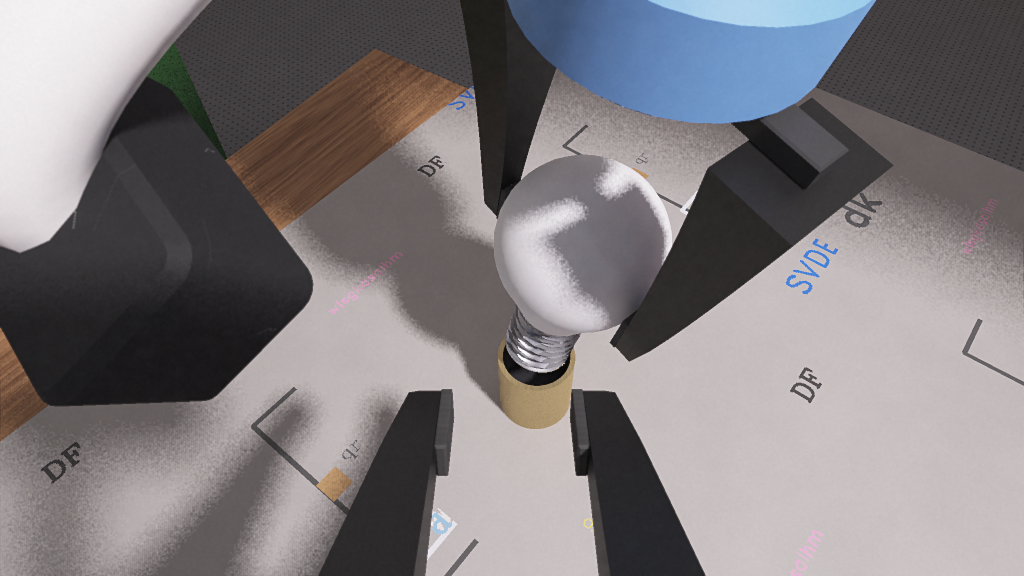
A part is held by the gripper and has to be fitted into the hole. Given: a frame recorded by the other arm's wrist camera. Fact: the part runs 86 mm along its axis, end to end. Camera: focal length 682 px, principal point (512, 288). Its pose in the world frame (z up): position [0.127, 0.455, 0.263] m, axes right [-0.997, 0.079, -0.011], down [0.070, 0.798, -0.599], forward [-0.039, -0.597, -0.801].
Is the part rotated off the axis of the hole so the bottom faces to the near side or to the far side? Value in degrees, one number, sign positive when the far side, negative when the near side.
-2
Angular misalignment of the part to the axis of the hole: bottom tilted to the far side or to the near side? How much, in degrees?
2 degrees to the near side
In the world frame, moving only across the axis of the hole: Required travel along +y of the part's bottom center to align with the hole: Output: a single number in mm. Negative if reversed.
0.0
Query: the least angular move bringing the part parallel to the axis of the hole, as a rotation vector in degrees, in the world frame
[0, 13, 0]
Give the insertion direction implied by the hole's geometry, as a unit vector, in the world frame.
[0.00, 0.00, -1.00]
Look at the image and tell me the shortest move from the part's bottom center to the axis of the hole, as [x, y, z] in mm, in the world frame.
[0.1, 0.0, 0.0]
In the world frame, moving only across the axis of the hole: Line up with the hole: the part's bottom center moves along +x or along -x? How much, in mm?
0.1 mm +x
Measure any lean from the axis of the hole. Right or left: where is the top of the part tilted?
right
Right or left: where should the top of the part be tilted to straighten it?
left
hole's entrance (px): (536, 355)
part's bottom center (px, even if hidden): (537, 345)
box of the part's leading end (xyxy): [506, 319, 566, 371]
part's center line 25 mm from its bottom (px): (554, 306)
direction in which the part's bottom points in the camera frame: [-0.21, 0.60, 0.77]
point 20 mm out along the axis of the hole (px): (537, 327)
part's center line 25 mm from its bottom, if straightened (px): (538, 307)
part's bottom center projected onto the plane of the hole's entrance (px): (536, 355)
